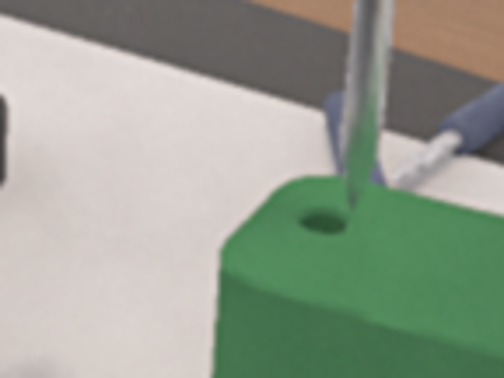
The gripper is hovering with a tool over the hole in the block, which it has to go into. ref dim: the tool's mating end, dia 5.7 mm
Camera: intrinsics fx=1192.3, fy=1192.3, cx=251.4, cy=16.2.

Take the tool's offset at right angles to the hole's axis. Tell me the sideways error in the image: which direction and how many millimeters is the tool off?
Right, 4.0 mm
